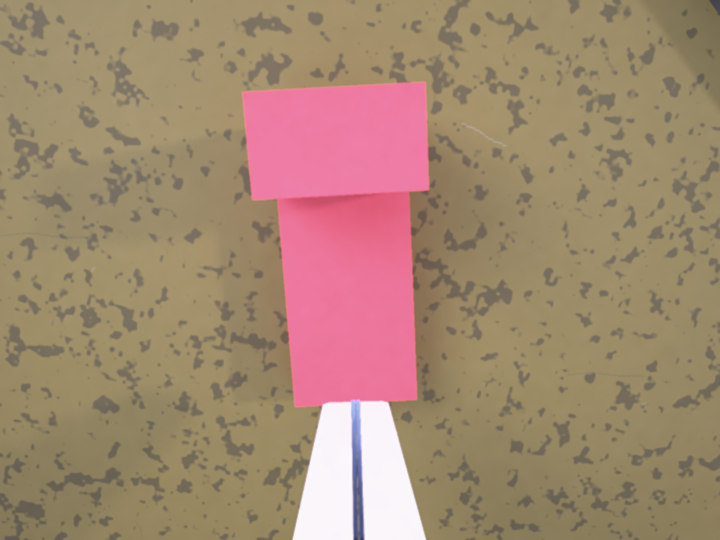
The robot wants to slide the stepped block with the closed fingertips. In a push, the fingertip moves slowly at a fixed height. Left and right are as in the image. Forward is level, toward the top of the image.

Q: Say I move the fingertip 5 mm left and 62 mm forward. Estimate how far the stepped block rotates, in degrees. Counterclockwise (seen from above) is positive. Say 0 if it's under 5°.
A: 0

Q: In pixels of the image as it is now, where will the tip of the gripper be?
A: (336, 167)

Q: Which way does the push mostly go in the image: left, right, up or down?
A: up
